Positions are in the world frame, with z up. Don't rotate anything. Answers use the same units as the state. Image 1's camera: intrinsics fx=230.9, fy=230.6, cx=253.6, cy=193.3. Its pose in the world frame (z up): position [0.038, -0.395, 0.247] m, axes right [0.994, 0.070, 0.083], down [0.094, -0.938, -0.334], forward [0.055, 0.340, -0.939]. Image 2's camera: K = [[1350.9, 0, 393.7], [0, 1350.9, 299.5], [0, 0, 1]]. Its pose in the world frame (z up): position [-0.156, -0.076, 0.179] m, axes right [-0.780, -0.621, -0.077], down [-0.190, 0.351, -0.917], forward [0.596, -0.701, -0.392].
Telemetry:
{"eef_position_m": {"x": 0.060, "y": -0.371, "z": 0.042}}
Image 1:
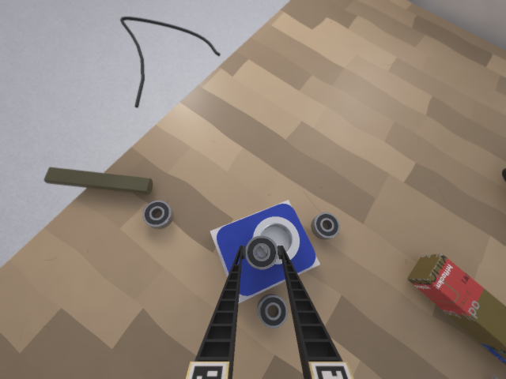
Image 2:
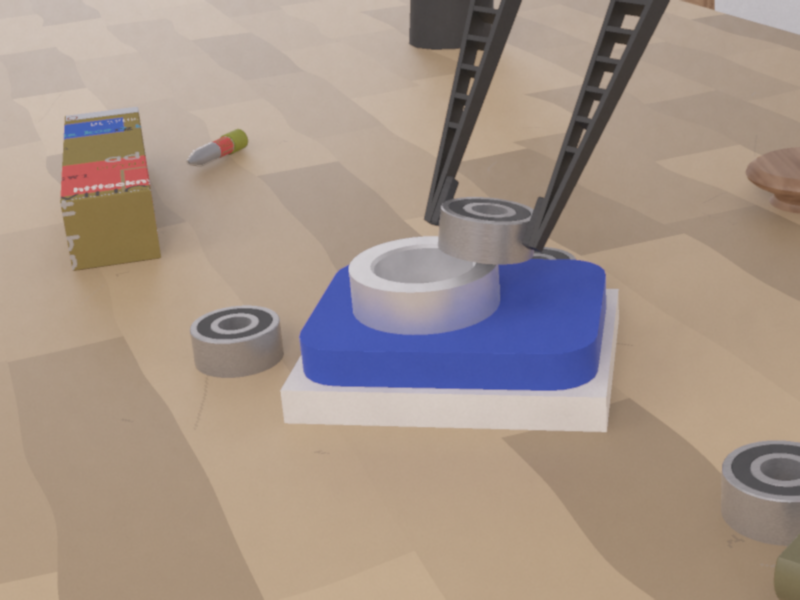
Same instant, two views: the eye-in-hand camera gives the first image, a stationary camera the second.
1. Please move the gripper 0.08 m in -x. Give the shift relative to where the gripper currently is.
{"x": -0.080, "y": 0.000, "z": 0.000}
